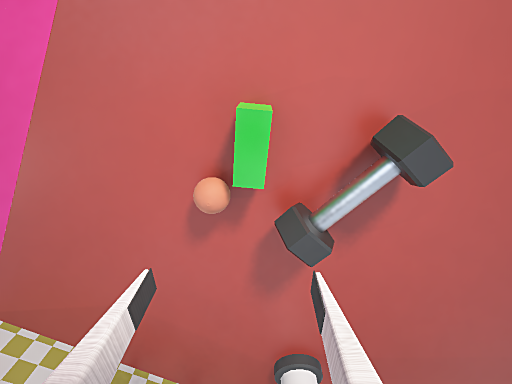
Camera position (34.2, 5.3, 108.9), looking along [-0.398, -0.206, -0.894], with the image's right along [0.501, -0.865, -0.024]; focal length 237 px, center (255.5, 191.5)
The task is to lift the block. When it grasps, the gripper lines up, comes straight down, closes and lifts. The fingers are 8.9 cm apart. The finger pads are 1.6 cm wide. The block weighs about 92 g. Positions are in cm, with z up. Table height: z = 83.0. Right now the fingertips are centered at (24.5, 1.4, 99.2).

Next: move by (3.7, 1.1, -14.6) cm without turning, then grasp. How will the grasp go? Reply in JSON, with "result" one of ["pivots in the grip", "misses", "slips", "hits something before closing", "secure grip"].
{"result": "secure grip"}
